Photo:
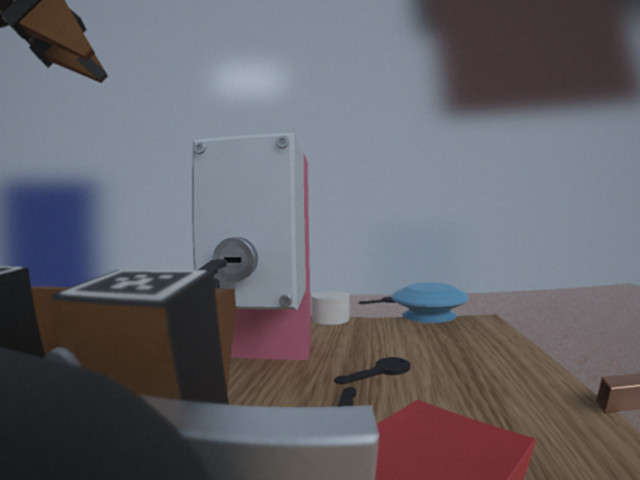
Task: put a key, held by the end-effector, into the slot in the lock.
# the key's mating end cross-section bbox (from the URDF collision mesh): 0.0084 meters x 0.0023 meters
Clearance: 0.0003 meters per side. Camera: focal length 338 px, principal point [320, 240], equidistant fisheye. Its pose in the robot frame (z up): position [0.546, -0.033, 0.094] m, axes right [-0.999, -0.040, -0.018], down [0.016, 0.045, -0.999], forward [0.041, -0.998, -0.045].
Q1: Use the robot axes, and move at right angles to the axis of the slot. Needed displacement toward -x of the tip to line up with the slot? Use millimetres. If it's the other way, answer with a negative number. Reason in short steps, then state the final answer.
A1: Move toward the bottom of the picture ≈ 1.0 mm, along [-0.30, 0.00, -0.95]
Move further from the camera ≈ -0.8 mm, along [0.95, 0.00, -0.30]
x: 1.0 × -0.3 + -0.8 × 0.95 = -1.1 mm
Answer: 1.1
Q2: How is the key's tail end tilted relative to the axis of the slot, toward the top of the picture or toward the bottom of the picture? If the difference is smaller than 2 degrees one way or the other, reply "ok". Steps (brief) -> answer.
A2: Tip at [221, 261]
10 mm back along its center line: [215, 266]
If it were straight, that would be at [214, 263]
The difference has a component of 2.9 px toward the bottom of the picture
At about 2.38 px/mm, that's 2.9 / 2.38 = 1.2 mm
Its tail end leans asin(1.2 / 10) = 7° that way, so its tip points toward the top of the picture
Answer: down
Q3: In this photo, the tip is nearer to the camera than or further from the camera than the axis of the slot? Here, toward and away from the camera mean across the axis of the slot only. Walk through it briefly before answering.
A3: Tip at [221, 261], slot at [232, 259]
Gap along the axis ≈ 13.7 mm
Pushed straight in, it lands at [230, 258]
Its miss has a component of 1.6 px further from the camera
Scale that way ≈ 1.93 px/mm
Offset = 1.6 / 1.93 = 0.8 mm
Answer: further
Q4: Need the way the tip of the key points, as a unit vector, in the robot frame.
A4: [0.04, -0.99, 0.11]
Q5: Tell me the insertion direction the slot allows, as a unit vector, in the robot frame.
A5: [0.00, -1.00, 0.00]
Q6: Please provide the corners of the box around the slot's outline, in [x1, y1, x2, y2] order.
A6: [224, 256, 241, 262]
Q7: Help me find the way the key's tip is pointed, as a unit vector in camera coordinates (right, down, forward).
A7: [0.00, -0.16, 0.99]
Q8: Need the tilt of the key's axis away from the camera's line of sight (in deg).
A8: 21 degrees
